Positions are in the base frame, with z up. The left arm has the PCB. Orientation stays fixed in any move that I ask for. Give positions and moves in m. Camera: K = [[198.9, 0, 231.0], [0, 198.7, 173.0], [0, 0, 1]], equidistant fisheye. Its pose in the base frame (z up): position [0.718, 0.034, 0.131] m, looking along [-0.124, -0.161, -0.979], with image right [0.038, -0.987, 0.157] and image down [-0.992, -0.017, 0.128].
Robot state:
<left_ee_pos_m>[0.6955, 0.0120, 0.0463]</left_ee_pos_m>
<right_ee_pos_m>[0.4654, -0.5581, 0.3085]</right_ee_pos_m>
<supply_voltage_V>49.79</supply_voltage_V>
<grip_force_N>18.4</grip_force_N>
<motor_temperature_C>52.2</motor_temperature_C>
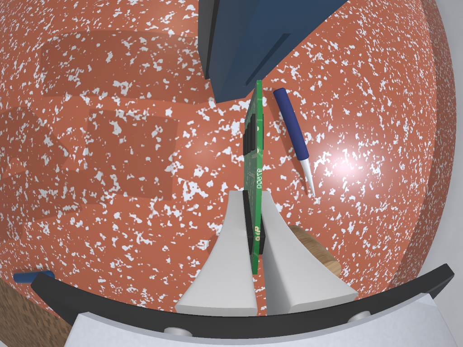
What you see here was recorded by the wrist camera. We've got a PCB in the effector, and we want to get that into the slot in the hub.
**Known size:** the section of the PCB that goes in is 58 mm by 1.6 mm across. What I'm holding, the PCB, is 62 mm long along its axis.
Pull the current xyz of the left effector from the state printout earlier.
[0.6955, 0.0120, 0.0463]

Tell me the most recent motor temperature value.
52.2 C

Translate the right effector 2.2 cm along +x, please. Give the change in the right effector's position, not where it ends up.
[0.0220, 0.0000, 0.0000]
